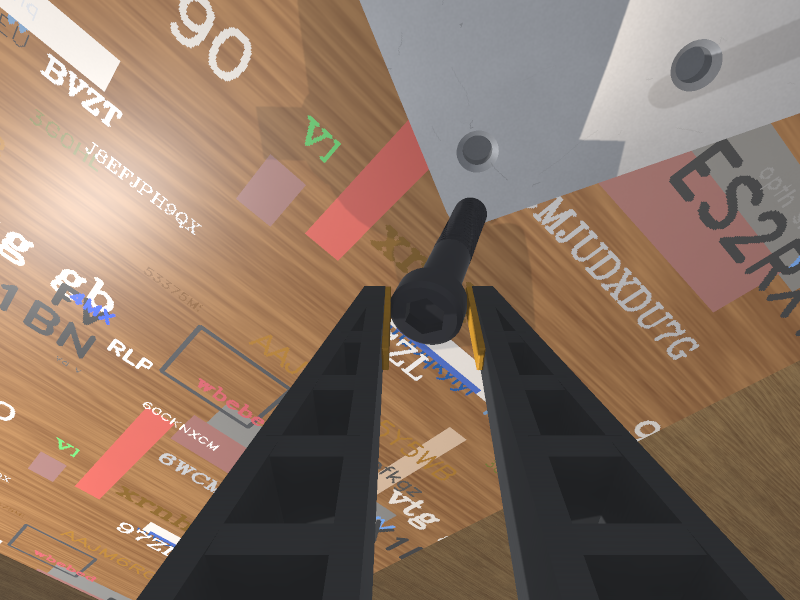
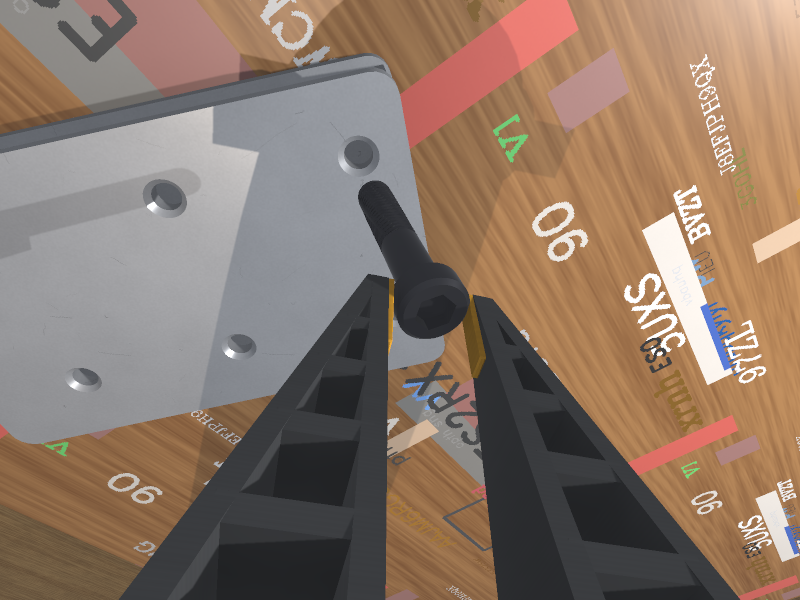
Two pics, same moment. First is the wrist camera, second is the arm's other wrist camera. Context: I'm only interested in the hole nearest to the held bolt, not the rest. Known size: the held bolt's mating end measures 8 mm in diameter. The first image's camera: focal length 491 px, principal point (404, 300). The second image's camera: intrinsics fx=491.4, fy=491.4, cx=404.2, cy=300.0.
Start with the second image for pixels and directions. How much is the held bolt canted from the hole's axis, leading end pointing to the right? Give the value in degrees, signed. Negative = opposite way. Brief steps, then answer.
Leading end at (374, 195)
30 mm back along its center line: (409, 263)
If it were straight, that would be at (382, 259)
The difference has a component of 26.5 px to the right
At about 5.45 px/mm, that's 26.5 / 5.45 = 4.9 mm
Its tail end leans asin(4.9 / 30) = 9° that way, so its leading end points to the left
Answer: -9
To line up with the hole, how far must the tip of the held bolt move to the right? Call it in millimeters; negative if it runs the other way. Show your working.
Leading end at (374, 195), hole at (358, 156)
Gap along the axis ≈ 37.9 mm
Pushed straight in, it lands at (367, 146)
Its miss has a component of 9.7 px to the right
Scale that way ≈ 3.37 px/mm
Offset = 9.7 / 3.37 = 2.9 mm
Answer: -2.9
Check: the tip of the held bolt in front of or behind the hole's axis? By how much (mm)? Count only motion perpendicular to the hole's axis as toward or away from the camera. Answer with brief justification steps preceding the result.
The second image: leading end at (374, 195), hole at (358, 156)
The first image: leading end at (470, 212), hole at (477, 152)
Let g be the gap along the axis, d the offset away from the second image's camera, and s the offset to the right in the second image
s ≈ 2.9 mm
In the second image it looks 8.9 mm out along the axis: 0.31 g + 0.95 d - 0.03 s = 8.9
In the first image it looks 13.6 mm out along the axis: 0.27 g - 0.95 d + 0.15 s = 13.6
Solving: g = 38.2 mm, d = -3.0 mm
Answer: 3.0 mm in front
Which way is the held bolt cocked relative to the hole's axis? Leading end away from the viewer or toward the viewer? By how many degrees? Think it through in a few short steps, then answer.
Leading end at (374, 195)
30 mm back along its center line: (409, 263)
If it were straight, that would be at (382, 259)
The difference has a component of 7.5 px away from the viewer
At about 4.73 px/mm, that's 7.5 / 4.73 = 1.6 mm
Its tail end leans asin(1.6 / 30) = 3° that way, so its leading end points toward the viewer
Answer: 3° toward
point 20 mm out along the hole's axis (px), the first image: (478, 173)
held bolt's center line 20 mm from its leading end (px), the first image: (454, 249)
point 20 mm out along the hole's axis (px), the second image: (360, 181)
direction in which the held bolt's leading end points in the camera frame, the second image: [-0.27, -0.58, 0.77]
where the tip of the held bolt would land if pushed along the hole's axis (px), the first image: (470, 163)
